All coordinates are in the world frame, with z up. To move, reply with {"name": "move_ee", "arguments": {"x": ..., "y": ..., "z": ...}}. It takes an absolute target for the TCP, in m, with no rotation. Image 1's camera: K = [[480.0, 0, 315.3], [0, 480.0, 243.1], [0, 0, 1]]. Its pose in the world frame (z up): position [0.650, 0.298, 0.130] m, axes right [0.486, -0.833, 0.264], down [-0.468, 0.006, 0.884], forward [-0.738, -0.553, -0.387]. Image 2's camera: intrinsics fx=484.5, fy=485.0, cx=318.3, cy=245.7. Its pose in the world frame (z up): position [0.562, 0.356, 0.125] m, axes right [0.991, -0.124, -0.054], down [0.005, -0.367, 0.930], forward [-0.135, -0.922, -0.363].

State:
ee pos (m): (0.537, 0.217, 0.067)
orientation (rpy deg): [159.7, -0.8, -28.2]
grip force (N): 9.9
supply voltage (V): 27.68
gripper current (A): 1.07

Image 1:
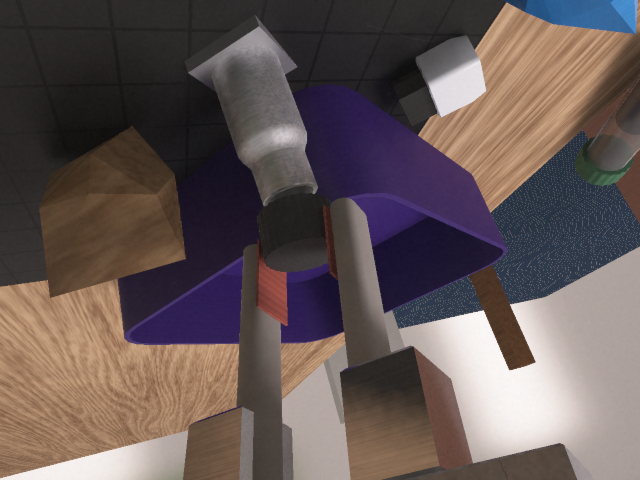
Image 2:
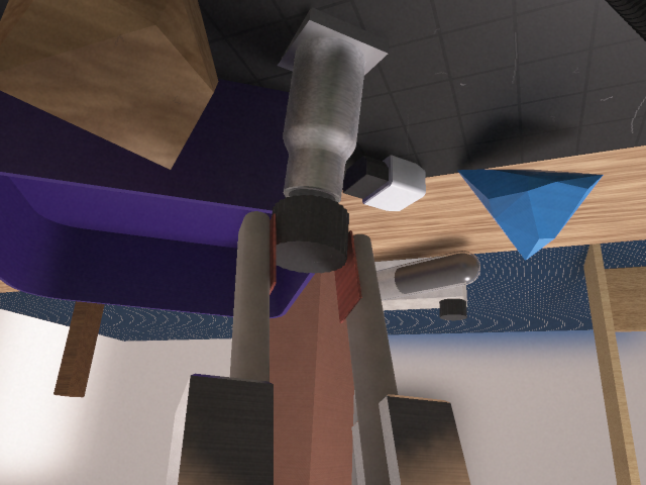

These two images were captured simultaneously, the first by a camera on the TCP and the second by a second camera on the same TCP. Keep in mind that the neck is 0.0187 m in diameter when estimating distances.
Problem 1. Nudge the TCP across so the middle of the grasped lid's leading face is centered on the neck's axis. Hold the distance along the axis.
{"name": "move_ee", "arguments": {"x": 0.536, "y": 0.216, "z": 0.067}}
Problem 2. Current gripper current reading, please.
1.07 A
